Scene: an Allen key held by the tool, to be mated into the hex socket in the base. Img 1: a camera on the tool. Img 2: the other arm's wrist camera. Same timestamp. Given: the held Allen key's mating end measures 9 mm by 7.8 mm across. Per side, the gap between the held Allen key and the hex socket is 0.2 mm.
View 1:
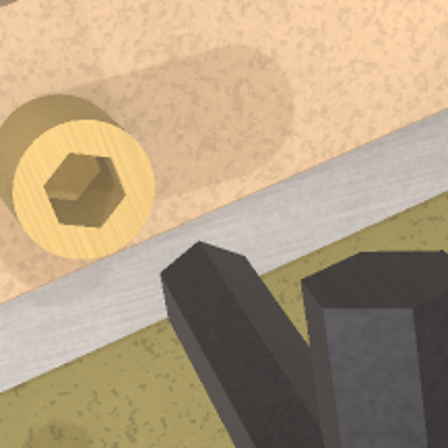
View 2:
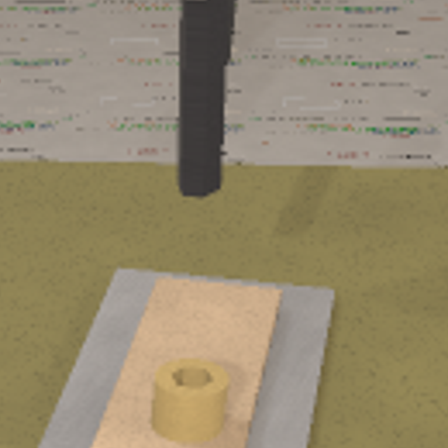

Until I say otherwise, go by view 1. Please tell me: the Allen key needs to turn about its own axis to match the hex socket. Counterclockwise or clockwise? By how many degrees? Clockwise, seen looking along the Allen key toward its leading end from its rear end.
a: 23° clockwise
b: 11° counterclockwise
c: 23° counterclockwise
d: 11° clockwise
b
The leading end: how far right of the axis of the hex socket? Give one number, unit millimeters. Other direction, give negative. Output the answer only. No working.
0.6
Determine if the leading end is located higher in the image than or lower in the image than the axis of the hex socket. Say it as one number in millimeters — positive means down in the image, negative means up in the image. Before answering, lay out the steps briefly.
Leading end at (205, 285), hex socket at (85, 190)
Gap along the axis ≈ 41.5 mm
Pushed straight in, it lands at (87, 162)
Its miss has a component of 27.9 px up in the image
Scale that way ≈ 8.85 px/mm
Offset = 27.9 / 8.85 = 3.2 mm
So: -3.2
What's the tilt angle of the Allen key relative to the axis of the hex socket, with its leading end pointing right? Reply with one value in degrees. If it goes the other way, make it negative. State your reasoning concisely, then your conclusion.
Leading end at (205, 285)
30 mm back along its center line: (284, 414)
If it were straight, that would be at (329, 415)
The difference has a component of 45.0 px left
At about 12.69 px/mm, that's 45.0 / 12.69 = 3.5 mm
Its rear end leans asin(3.5 / 30) = 7° that way, so its leading end points right
So: 7
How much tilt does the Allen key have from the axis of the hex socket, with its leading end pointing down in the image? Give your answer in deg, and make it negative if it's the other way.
1
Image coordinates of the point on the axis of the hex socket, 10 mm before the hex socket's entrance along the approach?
(109, 217)
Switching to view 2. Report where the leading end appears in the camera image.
(198, 188)
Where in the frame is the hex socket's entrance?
(192, 377)
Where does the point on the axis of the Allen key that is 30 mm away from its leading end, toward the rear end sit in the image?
(203, 36)
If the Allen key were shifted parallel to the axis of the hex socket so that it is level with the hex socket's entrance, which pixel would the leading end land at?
(179, 372)
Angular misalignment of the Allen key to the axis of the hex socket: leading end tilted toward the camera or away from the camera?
Away
